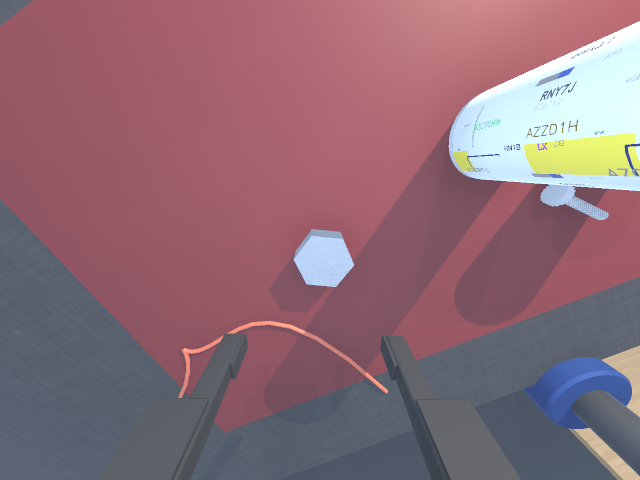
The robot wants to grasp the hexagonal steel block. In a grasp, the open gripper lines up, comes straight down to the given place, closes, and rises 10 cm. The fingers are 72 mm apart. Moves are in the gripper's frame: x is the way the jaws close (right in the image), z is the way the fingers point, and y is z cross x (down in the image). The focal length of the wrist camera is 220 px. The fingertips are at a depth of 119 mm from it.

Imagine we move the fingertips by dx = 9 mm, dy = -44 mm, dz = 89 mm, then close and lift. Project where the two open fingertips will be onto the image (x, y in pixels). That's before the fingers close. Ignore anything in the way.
(284, 221) and (368, 223)

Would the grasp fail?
Yes.

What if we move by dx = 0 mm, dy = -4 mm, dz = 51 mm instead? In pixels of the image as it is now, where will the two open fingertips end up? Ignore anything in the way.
(267, 284) and (363, 285)

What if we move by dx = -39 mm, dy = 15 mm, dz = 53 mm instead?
(219, 304) and (311, 305)

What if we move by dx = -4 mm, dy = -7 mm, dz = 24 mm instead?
(251, 302) and (365, 304)

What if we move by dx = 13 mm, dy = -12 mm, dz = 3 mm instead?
(271, 317) and (406, 319)
